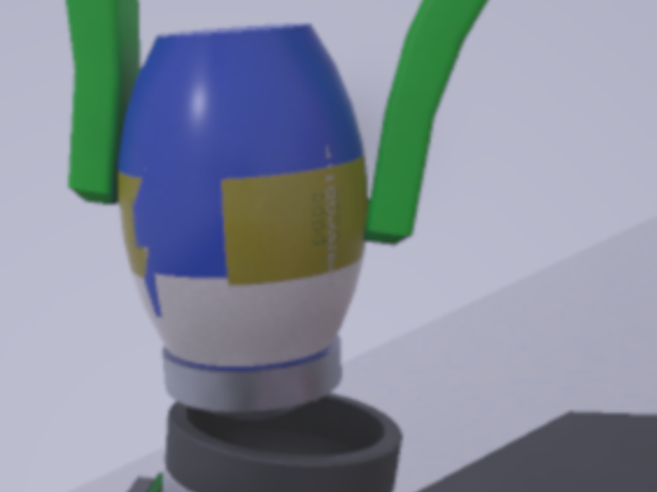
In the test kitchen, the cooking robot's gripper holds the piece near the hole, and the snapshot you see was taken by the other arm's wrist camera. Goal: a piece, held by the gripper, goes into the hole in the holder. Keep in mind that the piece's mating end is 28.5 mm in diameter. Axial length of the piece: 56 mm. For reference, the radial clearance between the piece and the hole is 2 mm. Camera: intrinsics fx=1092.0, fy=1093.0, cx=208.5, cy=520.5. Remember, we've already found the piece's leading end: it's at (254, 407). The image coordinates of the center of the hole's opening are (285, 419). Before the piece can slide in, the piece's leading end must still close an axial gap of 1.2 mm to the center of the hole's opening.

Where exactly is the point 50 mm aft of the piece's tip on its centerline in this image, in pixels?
(236, 78)
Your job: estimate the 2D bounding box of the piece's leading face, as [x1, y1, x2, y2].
[219, 395, 289, 420]
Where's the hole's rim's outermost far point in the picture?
(287, 389)
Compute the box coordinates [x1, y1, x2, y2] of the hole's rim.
[185, 388, 384, 456]
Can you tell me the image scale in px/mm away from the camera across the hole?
2.0
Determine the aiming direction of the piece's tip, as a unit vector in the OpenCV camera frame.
[0.07, 0.90, 0.43]
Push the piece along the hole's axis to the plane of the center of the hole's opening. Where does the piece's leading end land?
(253, 414)
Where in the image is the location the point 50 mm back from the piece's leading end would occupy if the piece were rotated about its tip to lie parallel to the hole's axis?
(287, 78)
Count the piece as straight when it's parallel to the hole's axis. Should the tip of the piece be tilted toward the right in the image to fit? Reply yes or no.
no
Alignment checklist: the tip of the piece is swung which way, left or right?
right
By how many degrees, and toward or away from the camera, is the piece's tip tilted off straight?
2 degrees, away from the camera.
